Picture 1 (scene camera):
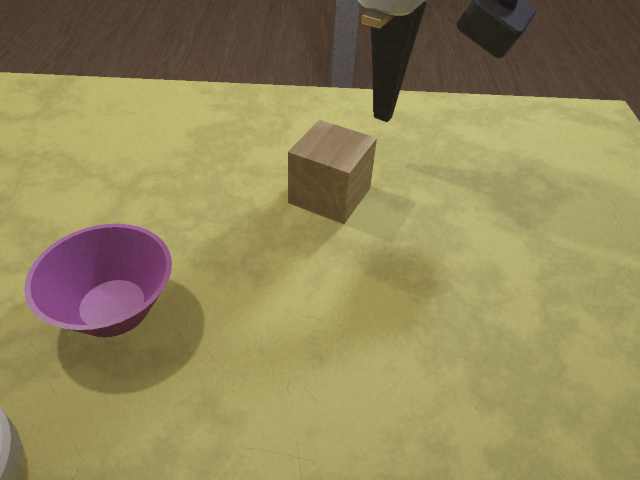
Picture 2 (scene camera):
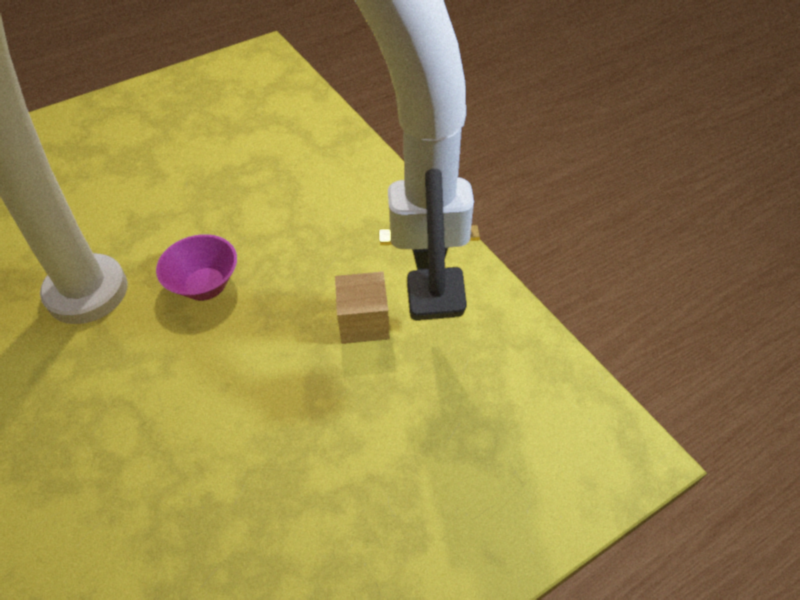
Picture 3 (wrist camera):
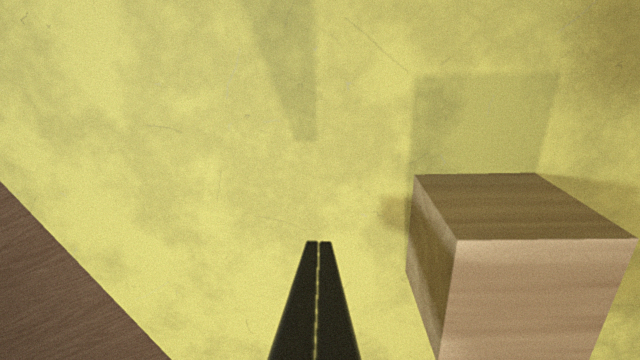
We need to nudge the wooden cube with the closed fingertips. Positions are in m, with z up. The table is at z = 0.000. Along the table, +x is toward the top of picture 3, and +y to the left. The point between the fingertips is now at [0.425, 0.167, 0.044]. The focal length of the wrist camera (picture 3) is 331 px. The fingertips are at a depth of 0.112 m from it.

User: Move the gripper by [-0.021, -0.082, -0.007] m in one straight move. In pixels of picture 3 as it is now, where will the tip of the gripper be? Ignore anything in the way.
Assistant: [536, 293]

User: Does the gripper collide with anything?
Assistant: Yes

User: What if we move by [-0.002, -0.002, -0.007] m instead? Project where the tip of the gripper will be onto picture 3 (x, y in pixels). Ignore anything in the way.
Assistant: [325, 249]

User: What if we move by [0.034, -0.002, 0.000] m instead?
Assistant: [325, 162]

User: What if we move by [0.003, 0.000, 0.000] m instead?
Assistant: [318, 247]

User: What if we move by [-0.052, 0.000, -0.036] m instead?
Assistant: [320, 300]

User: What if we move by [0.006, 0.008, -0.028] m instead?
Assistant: [300, 202]
